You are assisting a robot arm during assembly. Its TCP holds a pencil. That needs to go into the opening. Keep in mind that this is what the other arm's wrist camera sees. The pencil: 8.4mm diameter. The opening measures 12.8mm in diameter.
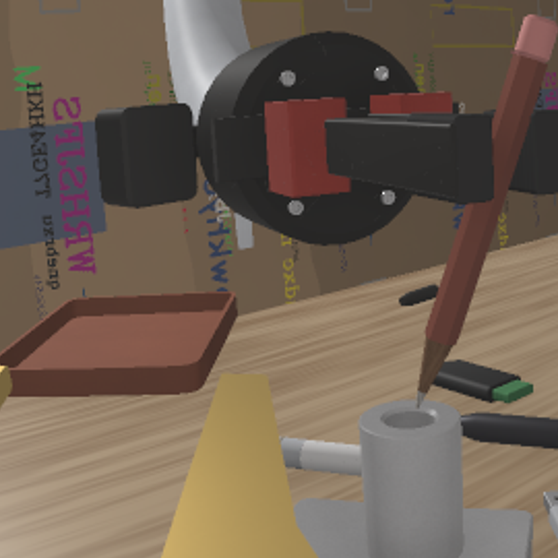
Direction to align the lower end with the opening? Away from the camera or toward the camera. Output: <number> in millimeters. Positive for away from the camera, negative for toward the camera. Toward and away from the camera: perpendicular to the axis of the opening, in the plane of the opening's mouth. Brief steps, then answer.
Lower end at [416, 408], opening at [409, 417]
Gap along the axis ≈ 1.8 mm
Pushed straight in, it lands at [416, 414]
Its miss has a component of 2.3 px away from the camera
Scale that way ≈ 1.5 px/mm
Offset = 2.3 / 1.5 = 1.5 mm
Final answer: -1.5
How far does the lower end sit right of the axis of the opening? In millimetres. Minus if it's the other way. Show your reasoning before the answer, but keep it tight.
Lower end at [416, 408], opening at [409, 417]
Gap along the axis ≈ 1.8 mm
Pushed straight in, it lands at [416, 414]
Its miss has a component of 7.3 px right
Scale that way ≈ 4.01 px/mm
Offset = 7.3 / 4.01 = 1.8 mm
Final answer: +1.8
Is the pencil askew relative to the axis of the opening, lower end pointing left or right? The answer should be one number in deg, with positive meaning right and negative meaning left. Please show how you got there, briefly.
Lower end at [416, 408]
50 mm back along its center line: [479, 219]
If it were straight, that would be at [407, 210]
The difference has a component of 71.2 px right
At about 4.23 px/mm, that's 71.2 / 4.23 = 16.8 mm
Its top leans asin(16.8 / 50) = 20° that way, so its lower end points left
Final answer: -20
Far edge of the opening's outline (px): [409, 407]
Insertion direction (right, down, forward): [0.05, 0.99, 0.16]
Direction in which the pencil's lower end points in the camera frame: [-0.29, 0.94, 0.19]
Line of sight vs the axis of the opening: 68°
